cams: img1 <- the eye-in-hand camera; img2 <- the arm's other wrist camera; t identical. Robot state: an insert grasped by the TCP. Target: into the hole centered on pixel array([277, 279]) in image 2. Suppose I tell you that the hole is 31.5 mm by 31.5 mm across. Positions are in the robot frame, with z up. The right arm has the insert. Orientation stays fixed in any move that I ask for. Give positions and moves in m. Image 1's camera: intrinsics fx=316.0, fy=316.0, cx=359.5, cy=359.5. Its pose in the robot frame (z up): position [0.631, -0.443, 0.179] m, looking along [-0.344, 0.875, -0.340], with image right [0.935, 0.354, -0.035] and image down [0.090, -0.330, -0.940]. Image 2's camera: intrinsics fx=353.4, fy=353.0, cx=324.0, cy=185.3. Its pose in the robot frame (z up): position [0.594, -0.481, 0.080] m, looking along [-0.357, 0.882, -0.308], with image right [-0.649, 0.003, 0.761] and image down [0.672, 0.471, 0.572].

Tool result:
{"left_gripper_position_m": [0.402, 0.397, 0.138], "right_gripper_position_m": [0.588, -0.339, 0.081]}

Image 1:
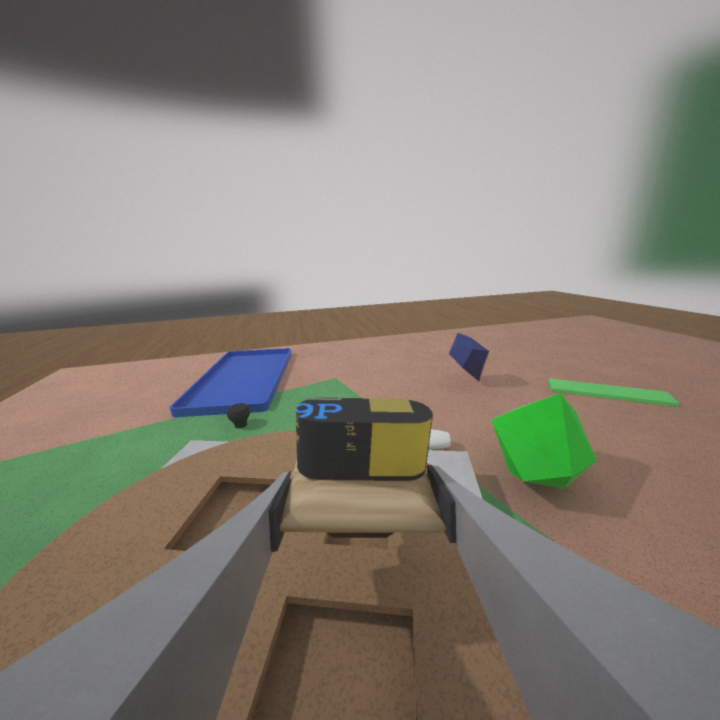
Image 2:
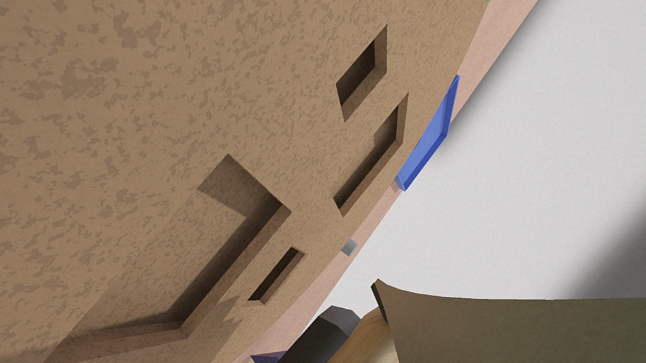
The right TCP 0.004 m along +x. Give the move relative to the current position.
[0.004, 0.000, 0.000]
